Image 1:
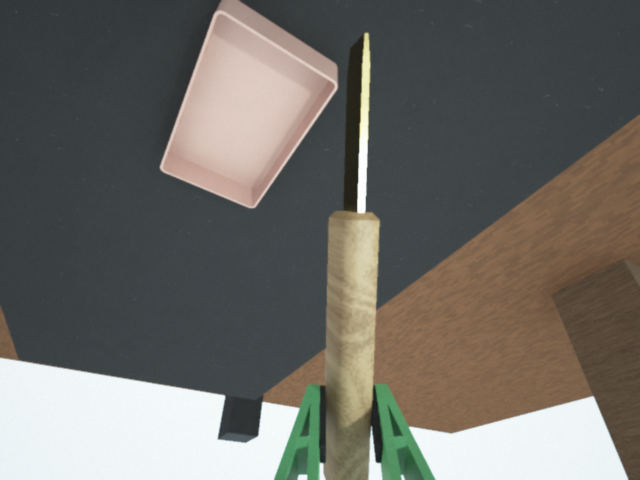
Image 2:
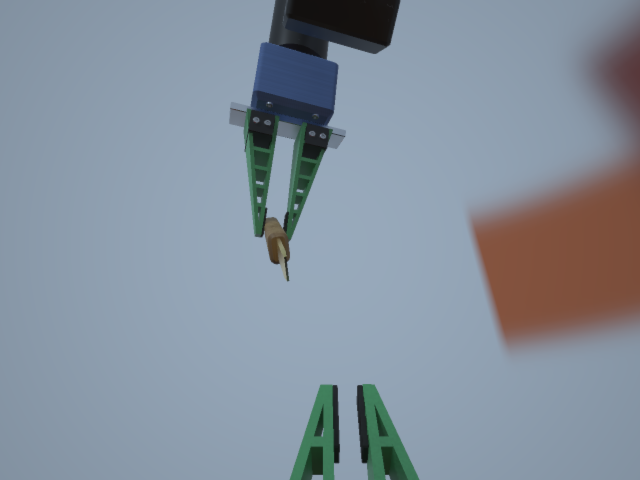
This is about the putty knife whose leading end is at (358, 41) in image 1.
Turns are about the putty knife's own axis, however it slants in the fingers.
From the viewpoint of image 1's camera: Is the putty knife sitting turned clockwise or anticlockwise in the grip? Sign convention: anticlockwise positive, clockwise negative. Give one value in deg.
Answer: -17

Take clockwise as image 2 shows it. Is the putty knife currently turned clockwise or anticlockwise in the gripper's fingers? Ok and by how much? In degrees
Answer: Anticlockwise, 17°

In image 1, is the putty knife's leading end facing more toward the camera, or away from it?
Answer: Away
